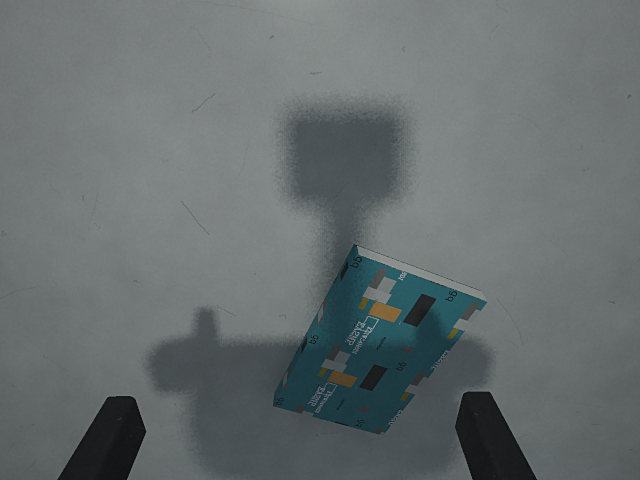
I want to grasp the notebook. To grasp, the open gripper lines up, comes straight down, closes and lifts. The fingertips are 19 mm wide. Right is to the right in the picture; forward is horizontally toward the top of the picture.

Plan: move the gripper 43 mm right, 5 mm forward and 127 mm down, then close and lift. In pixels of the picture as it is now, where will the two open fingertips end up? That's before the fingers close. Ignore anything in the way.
(292, 221) and (466, 219)

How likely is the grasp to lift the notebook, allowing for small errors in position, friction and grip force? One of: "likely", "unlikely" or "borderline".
unlikely

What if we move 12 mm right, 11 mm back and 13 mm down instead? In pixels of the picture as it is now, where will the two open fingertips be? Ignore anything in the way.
(194, 403) and (475, 400)

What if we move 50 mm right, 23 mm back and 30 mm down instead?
(301, 388) and (547, 385)

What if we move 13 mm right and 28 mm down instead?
(202, 350) and (469, 347)

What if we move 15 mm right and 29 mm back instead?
(200, 469) and (486, 465)

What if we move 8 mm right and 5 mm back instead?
(169, 426) and (480, 422)

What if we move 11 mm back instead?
(148, 436) and (452, 432)
